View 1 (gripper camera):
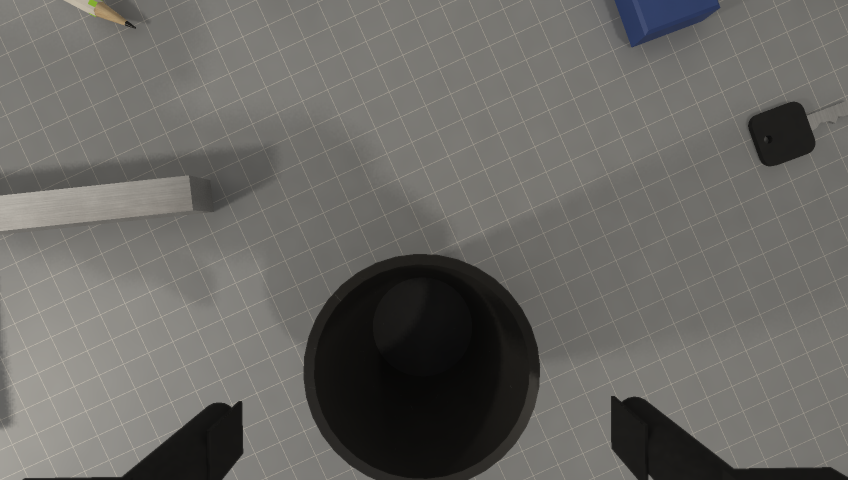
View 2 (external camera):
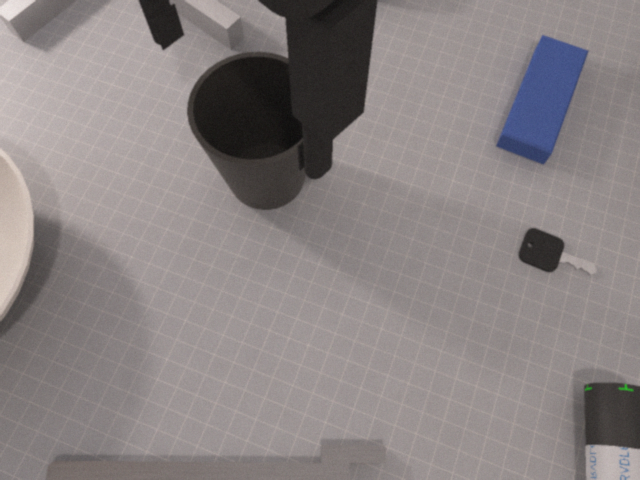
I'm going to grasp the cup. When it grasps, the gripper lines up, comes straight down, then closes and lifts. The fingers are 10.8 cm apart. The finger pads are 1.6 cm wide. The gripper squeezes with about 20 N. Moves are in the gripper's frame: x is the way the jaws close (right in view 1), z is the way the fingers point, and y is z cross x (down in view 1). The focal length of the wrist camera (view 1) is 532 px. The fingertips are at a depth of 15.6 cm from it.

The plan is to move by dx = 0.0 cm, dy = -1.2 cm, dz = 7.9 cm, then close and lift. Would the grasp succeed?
Yes.
